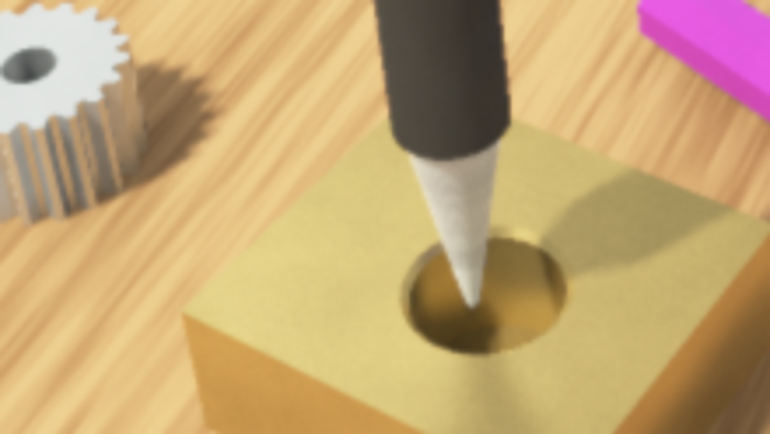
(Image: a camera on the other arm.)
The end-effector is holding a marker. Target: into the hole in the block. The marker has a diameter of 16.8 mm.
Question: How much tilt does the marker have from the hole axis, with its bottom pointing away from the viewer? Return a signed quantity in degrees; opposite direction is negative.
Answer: -2
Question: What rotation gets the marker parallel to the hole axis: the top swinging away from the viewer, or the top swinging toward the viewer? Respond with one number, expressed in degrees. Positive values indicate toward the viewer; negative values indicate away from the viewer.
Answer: 2
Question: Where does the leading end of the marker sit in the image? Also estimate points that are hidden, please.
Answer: [472, 302]
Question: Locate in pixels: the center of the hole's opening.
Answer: [487, 288]
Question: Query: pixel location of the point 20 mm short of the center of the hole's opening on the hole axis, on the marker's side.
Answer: [477, 189]
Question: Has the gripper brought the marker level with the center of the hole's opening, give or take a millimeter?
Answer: Yes
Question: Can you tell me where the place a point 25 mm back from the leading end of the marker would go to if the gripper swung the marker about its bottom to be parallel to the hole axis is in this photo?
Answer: [459, 176]
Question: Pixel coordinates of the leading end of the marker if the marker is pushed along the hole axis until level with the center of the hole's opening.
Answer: [472, 302]
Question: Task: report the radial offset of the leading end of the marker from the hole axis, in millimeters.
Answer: 3.4
